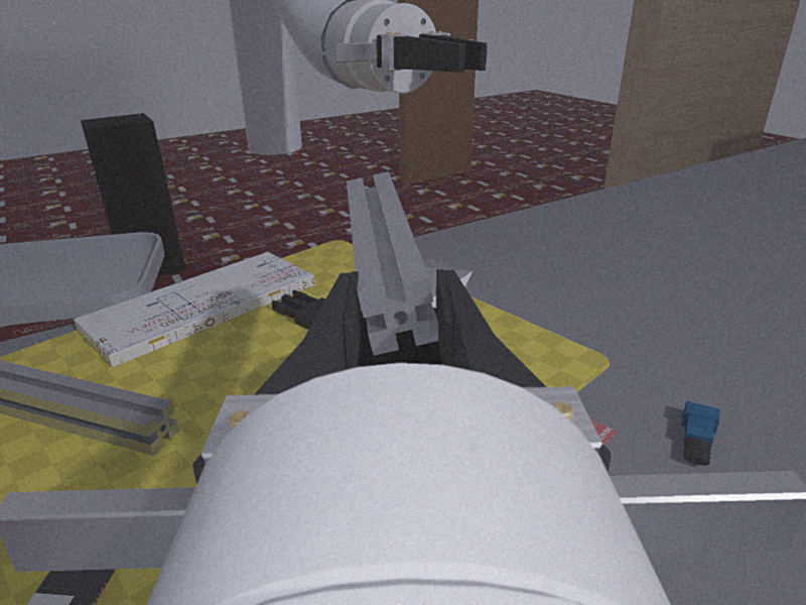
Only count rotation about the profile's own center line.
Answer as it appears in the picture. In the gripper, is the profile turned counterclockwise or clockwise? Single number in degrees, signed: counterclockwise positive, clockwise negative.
10

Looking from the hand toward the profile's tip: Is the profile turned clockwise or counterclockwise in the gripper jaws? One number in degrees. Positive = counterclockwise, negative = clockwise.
10
